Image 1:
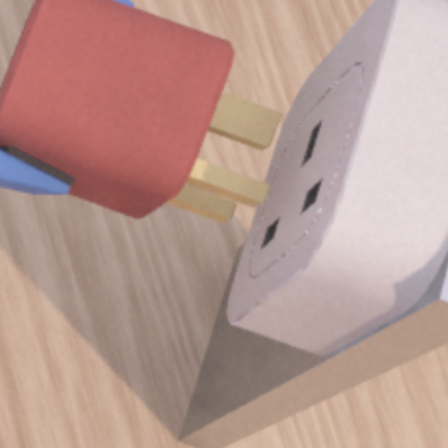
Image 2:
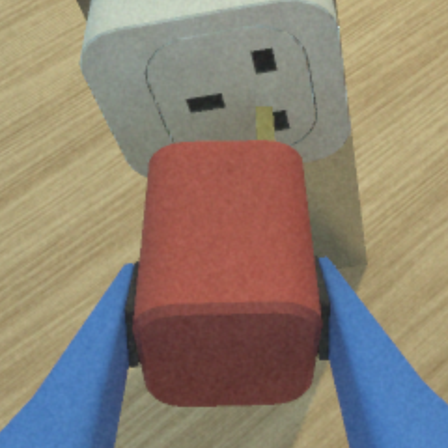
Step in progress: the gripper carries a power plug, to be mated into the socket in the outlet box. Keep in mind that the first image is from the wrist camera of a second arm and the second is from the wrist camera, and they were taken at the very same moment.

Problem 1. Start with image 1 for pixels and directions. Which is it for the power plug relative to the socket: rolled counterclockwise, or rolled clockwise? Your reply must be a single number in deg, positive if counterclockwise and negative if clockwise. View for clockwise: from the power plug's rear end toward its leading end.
-11
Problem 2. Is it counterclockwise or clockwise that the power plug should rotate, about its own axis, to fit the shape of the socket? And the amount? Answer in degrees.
11° counterclockwise
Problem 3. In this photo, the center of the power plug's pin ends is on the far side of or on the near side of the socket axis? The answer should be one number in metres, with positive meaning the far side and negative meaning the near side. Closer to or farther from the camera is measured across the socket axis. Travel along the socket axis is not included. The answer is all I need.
0.0110
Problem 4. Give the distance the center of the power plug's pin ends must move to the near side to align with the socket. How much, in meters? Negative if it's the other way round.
0.0110
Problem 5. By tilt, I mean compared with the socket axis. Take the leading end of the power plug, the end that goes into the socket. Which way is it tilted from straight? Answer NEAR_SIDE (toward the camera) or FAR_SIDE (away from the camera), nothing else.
FAR_SIDE
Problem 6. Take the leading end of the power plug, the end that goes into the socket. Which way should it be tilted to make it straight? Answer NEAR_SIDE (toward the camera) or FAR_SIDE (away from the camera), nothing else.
NEAR_SIDE
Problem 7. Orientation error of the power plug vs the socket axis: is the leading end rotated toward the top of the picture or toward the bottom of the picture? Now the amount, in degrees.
1° down
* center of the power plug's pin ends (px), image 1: (261, 164)
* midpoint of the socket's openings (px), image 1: (302, 174)
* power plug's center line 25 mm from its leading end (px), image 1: (151, 124)
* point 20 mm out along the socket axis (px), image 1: (208, 143)
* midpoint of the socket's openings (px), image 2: (234, 98)
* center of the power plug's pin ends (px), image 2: (226, 144)
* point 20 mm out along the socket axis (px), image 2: (237, 159)
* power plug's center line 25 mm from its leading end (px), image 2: (226, 224)
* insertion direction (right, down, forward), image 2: [-0.04, -0.71, 0.70]
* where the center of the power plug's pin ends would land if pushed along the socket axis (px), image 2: (225, 127)
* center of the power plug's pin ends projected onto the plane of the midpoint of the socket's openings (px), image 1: (289, 174)
